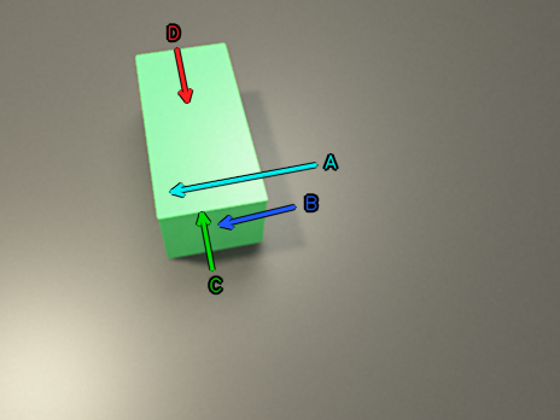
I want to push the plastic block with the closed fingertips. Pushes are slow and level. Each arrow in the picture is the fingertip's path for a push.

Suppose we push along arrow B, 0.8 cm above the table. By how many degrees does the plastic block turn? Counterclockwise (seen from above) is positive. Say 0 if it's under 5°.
-29
